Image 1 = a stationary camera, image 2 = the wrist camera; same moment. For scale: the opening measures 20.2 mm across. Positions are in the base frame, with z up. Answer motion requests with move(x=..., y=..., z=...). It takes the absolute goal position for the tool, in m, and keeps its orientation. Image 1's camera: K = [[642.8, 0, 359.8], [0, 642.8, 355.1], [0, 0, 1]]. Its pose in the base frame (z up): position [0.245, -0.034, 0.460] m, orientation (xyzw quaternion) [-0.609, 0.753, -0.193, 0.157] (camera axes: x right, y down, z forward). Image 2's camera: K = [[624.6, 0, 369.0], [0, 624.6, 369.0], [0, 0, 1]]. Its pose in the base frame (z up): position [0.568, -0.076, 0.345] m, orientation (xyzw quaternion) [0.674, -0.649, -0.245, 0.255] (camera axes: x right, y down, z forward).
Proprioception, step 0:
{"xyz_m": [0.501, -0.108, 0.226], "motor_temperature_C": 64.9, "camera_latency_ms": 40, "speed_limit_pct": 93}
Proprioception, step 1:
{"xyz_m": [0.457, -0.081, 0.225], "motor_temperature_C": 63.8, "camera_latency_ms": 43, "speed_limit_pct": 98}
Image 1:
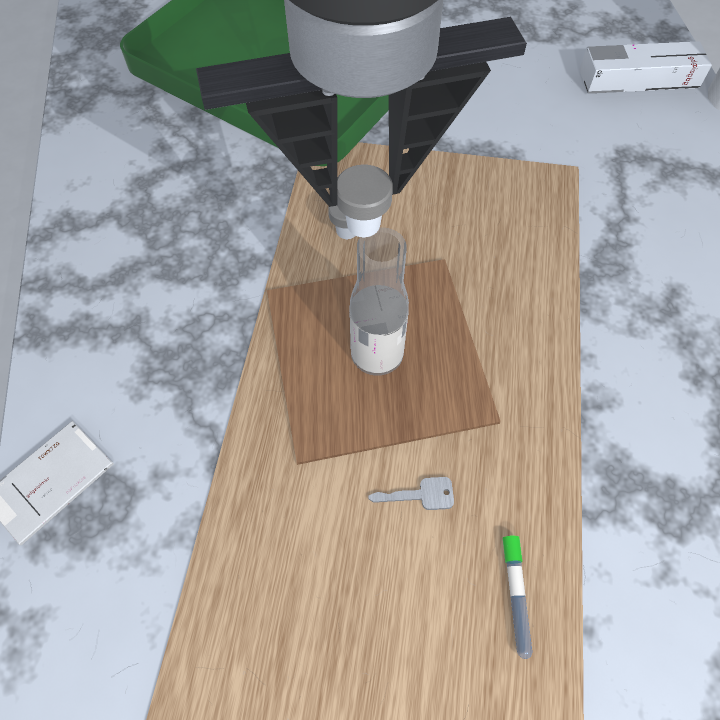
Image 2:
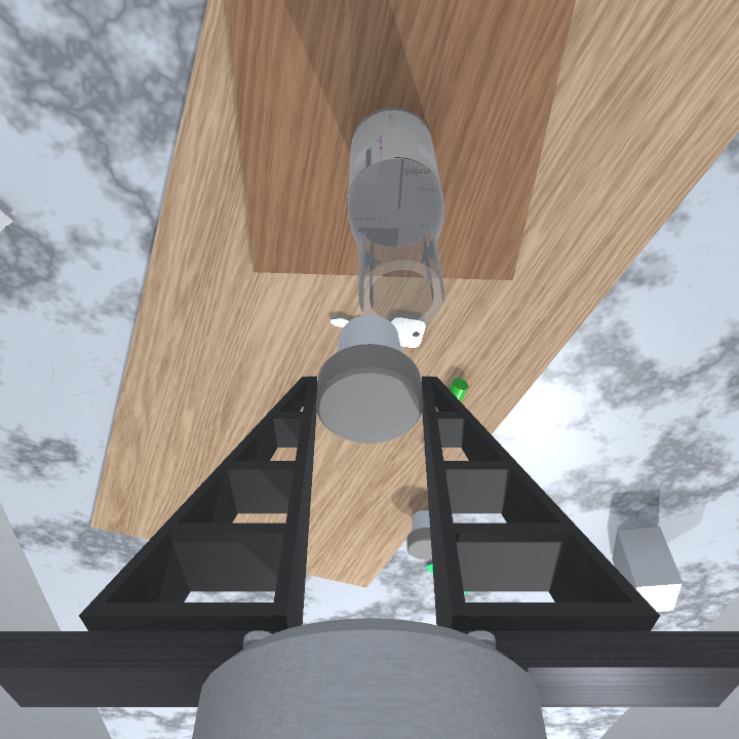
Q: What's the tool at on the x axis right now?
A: 0.457
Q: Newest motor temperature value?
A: 63.8 C
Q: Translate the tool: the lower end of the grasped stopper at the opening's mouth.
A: move(x=0.457, y=-0.091, z=0.204)
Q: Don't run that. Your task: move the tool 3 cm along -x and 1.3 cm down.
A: move(x=0.427, y=-0.081, z=0.212)
